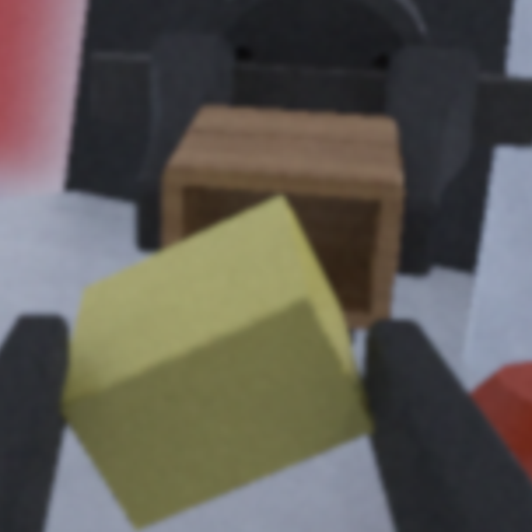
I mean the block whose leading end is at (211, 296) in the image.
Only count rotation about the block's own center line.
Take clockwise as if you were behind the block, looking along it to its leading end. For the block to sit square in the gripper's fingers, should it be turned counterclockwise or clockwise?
Clockwise
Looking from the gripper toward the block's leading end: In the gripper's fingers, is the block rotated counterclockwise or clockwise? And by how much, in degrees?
Counterclockwise, 27.8 degrees
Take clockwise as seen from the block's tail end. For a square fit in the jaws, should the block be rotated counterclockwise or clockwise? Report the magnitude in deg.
Clockwise, 27.8 degrees
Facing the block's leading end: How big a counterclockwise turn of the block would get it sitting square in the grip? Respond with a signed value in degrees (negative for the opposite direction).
27.8
